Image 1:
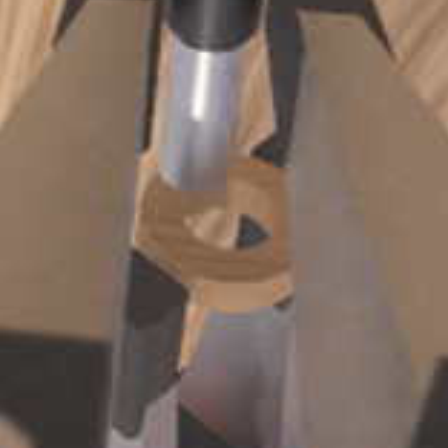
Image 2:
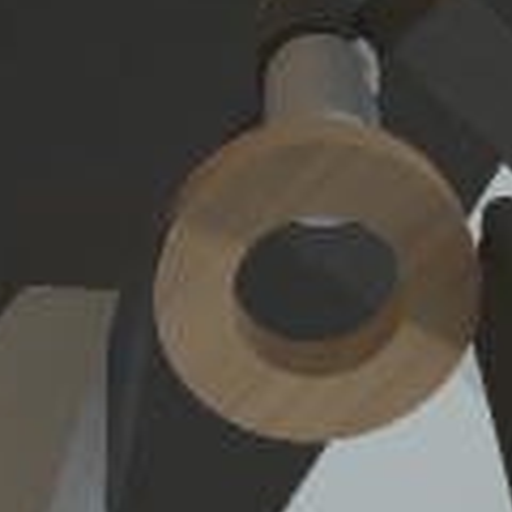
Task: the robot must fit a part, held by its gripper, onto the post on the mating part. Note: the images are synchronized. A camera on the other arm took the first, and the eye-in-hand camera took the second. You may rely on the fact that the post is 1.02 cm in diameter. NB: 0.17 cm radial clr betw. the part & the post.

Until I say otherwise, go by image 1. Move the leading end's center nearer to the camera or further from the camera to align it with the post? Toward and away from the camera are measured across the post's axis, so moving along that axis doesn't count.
further
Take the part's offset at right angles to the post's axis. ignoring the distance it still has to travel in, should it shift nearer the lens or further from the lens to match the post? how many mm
further from the lens, 4 mm
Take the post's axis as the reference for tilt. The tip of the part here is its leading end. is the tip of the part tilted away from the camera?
yes
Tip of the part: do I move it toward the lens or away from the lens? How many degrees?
Toward the lens, 2°
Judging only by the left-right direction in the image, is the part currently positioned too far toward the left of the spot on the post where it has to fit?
No
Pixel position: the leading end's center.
[230, 213]
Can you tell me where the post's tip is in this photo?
[194, 171]
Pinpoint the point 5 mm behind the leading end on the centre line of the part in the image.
[225, 237]
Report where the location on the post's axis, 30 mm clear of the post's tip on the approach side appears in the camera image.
[177, 300]
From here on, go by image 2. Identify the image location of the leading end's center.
[313, 266]
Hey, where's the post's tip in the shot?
[324, 172]
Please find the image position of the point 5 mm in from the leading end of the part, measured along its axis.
[318, 292]
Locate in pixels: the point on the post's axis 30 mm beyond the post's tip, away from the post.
[337, 332]
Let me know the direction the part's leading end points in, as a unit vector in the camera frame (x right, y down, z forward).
[-0.01, -0.30, 0.95]
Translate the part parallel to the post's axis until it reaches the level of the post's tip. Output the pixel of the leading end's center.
[312, 250]
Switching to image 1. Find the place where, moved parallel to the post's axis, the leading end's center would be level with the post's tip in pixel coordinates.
[233, 196]
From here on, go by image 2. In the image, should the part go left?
No
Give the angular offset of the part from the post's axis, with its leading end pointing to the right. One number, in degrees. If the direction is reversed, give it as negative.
-3
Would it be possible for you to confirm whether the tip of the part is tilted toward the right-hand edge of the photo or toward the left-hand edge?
It is tilted toward the left-hand edge.
